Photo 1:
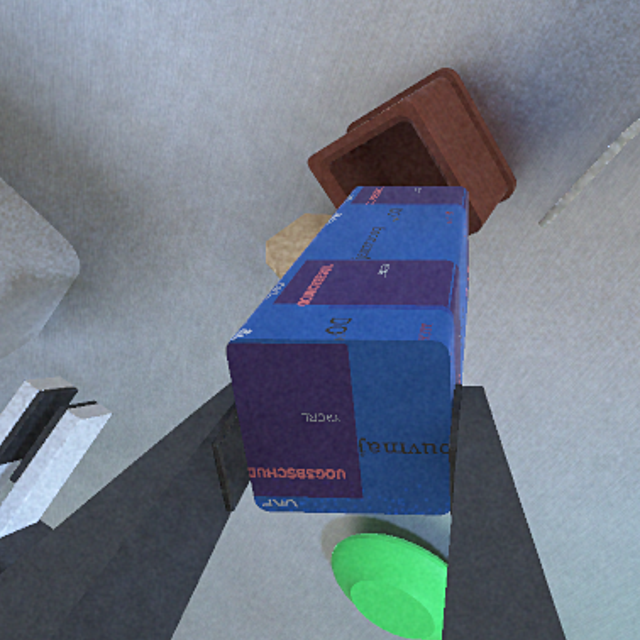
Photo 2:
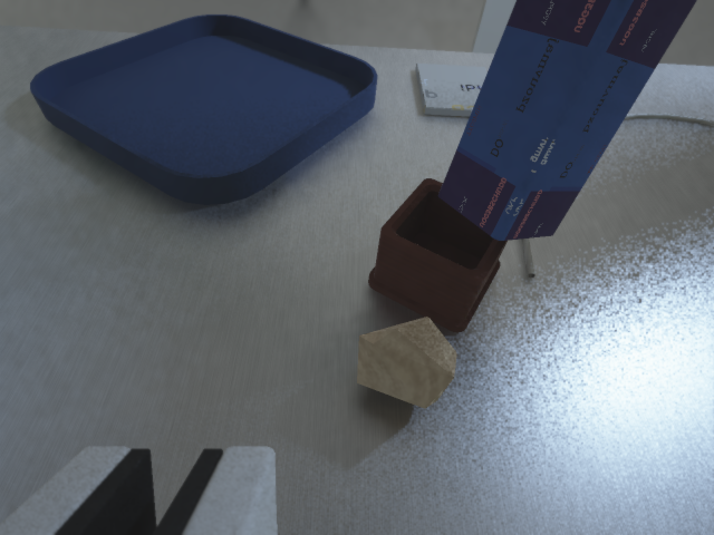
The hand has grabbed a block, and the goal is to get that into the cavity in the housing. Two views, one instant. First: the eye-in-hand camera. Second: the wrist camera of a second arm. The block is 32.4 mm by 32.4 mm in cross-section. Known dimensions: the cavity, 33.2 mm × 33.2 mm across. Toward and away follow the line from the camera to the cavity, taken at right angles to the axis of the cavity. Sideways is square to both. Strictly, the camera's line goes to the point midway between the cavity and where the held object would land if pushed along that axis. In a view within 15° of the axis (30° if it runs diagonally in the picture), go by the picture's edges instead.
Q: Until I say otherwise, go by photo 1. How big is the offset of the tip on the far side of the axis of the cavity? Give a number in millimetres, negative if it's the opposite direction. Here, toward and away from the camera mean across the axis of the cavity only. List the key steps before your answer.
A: Photo 1: tip at (412, 241), cavity at (392, 193)
Photo 2: tip at (494, 214), cavity at (451, 223)
Let g be the gap along the axis, d the offset away from photo 1's camera, and s the offset to the right in photo 1
s ≈ 13.8 mm
In photo 1 it looks 5.0 mm out along the axis: 0.57 g + 0.82 d - 0.06 s = 5.0
In photo 2 it looks 7.2 mm out along the axis: 0.76 g - 0.65 d + 0.06 s = 7.2
Solving: g = 9.1 mm, d = 0.8 mm
Final answer: +0.8
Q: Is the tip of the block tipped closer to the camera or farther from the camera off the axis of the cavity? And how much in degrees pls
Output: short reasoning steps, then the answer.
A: Tip at (412, 241)
50 mm back along its center line: (384, 321)
If it were straight, that would be at (322, 344)
The difference has a component of 49.3 px closer to the camera
At about 3.23 px/mm, that's 49.3 / 3.23 = 15.3 mm
Its tail end leans asin(15.3 / 50) = 18° that way, so its tip points farther from the camera
Final answer: Farther, 18°
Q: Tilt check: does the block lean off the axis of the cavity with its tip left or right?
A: Left
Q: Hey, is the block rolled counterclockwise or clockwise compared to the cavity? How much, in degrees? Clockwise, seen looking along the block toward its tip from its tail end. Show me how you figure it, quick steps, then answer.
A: Across its tip, its midline runs from (356, 240) to (468, 241)
Matched to the cavity, that would run from (366, 266) to (460, 214)
So it's rolled about 30° clockwise
Final answer: Clockwise, 30°
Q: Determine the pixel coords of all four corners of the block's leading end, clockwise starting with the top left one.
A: (352, 186), (468, 186), (468, 292), (361, 291)
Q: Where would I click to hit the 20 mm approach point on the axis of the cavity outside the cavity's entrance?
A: (361, 222)
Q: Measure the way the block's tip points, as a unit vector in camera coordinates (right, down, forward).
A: [0.04, -0.39, 0.92]
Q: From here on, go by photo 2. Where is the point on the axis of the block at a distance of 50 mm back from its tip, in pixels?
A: (568, 68)
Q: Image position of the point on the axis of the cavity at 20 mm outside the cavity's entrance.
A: (465, 181)
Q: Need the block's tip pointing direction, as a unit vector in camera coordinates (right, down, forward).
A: [-0.24, 0.79, 0.56]
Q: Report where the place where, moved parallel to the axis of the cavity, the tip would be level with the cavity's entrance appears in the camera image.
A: (487, 232)
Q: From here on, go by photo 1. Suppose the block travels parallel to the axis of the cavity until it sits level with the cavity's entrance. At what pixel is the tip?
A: (424, 227)
